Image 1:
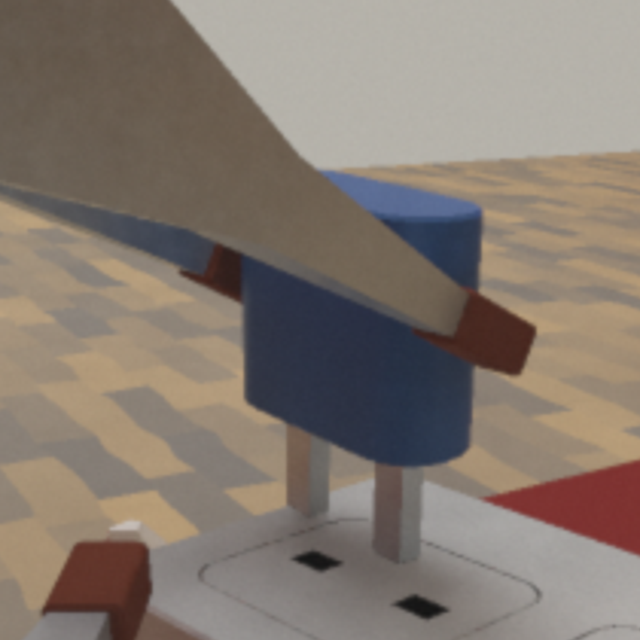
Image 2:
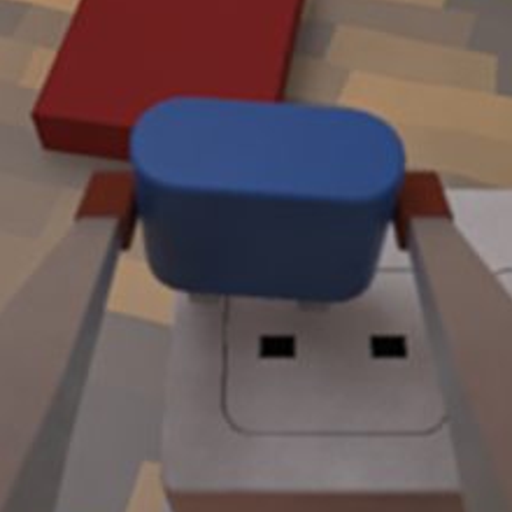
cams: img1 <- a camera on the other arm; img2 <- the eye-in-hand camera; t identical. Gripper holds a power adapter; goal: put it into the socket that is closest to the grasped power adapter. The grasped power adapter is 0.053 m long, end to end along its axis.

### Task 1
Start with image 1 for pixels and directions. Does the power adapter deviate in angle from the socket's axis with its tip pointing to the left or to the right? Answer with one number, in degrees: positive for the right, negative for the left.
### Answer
-2

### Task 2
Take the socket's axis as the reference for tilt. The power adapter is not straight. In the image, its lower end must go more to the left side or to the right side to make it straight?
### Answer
right

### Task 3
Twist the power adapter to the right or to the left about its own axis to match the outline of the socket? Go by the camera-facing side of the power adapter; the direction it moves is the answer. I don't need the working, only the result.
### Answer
Right

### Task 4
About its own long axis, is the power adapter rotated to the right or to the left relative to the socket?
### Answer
Left

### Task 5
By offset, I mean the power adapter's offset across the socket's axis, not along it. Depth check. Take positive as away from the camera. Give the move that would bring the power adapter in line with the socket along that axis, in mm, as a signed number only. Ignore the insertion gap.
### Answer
-17.6

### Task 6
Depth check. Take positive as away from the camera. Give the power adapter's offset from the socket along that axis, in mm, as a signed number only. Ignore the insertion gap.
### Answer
+17.6

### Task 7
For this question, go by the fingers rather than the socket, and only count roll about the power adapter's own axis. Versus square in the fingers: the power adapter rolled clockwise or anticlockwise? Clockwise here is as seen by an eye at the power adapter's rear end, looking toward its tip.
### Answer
Clockwise

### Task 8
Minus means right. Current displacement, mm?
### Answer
2.5 mm
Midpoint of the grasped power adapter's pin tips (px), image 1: (349, 532)
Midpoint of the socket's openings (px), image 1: (367, 583)
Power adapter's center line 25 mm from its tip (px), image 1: (353, 379)
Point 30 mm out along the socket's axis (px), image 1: (366, 382)
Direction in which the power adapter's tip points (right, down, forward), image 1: [-0.04, 0.94, 0.35]
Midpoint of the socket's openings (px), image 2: (332, 346)
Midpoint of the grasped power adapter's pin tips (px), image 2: (259, 298)
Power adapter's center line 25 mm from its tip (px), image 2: (262, 236)
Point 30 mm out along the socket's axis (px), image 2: (342, 275)
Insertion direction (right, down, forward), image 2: [0.00, 0.61, 0.79]
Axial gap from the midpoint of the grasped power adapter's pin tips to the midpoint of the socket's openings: 0.7 mm
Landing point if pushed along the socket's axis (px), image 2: (259, 300)
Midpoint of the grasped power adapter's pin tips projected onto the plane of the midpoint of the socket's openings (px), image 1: (349, 536)
